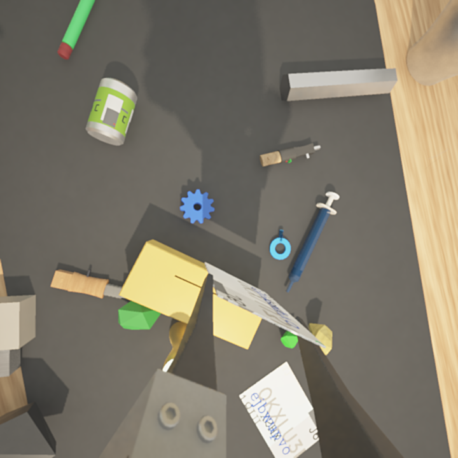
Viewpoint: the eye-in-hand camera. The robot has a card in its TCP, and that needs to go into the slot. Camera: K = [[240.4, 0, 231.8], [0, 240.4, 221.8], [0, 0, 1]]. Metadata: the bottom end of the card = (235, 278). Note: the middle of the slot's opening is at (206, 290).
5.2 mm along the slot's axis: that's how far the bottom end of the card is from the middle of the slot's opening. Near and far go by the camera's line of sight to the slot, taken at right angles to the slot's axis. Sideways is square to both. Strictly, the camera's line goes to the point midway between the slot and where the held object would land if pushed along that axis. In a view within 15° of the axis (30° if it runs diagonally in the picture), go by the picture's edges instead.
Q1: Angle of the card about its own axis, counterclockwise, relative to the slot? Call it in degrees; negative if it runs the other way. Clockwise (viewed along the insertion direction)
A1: -1
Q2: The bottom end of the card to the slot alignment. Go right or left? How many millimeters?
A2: left, 23.5 mm
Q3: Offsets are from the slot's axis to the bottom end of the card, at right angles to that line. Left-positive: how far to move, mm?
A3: 23.5 mm
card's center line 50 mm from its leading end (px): (252, 297)
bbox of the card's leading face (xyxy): [205, 262, 263, 292]
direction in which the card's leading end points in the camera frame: [-0.18, 0.01, 0.98]
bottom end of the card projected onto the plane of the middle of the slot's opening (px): (234, 276)
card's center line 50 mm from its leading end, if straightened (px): (252, 296)
